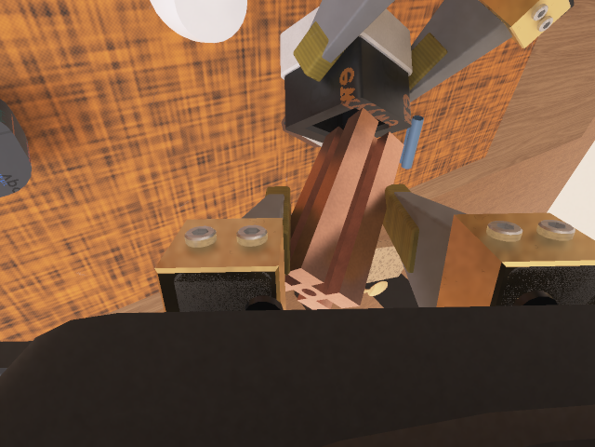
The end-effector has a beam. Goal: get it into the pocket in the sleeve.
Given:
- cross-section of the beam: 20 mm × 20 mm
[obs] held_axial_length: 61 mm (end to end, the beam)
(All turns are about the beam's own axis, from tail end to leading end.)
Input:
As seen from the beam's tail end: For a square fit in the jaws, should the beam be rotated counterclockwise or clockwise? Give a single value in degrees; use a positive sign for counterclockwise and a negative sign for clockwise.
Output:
+35
